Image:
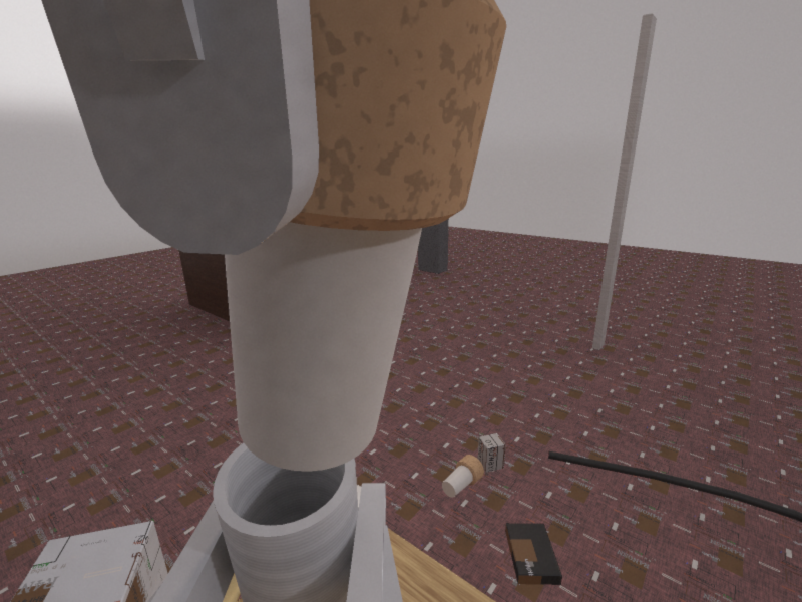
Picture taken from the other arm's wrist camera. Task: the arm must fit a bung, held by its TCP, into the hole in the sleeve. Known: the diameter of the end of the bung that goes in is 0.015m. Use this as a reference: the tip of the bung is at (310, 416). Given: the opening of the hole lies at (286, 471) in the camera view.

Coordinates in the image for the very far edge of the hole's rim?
(282, 432)

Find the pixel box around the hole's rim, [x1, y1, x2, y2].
[224, 430, 344, 524]

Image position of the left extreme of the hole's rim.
(224, 487)

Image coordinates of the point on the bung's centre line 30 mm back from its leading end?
(337, 82)

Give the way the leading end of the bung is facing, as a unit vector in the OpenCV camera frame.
[-0.16, 0.89, 0.43]

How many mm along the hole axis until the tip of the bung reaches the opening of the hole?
17 mm

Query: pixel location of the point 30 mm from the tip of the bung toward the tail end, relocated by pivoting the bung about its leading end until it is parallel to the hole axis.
(267, 76)

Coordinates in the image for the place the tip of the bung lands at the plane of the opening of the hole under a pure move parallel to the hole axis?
(324, 527)

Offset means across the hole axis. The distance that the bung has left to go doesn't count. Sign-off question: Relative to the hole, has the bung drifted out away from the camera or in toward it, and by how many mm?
In toward the camera, 10 mm

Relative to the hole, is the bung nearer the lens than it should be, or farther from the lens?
Nearer

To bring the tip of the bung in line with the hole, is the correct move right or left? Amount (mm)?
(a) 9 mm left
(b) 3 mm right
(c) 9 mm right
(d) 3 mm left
d

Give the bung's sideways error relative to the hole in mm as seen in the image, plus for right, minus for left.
+3 mm

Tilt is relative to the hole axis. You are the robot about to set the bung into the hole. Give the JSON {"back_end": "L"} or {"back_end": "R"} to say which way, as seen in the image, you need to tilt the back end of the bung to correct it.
{"back_end": "L"}
